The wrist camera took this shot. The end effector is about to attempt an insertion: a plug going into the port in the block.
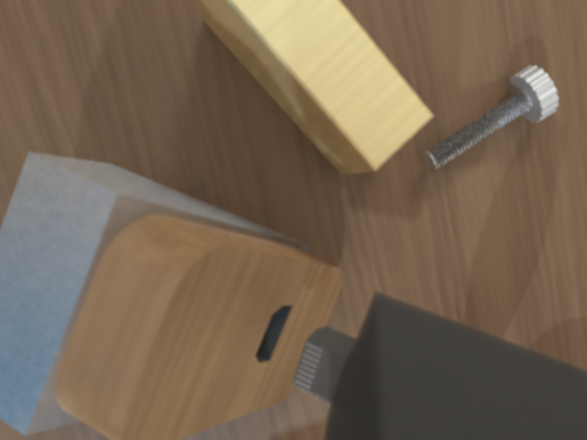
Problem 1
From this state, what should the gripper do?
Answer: Swing the plug's tail end 2° toward the bottom of the picture, pivoting on its leading end. Twist it 6° clockwise, as seen from its tail end. Shift the plug 1.1 mm toward the top of the picture and 5.1 mm away from the viewer. Then slide it straight in.
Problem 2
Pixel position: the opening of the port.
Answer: (272, 334)
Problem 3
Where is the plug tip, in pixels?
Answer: (307, 357)
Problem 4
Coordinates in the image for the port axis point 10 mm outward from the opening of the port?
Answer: (311, 353)
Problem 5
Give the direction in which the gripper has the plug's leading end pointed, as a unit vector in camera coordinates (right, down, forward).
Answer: [-0.89, -0.36, 0.27]
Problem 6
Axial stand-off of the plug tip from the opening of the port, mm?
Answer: 11.3 mm
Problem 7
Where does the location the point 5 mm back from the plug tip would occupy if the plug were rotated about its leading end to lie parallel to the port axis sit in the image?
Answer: (328, 368)
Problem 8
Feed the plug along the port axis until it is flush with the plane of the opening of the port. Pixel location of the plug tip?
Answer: (262, 334)
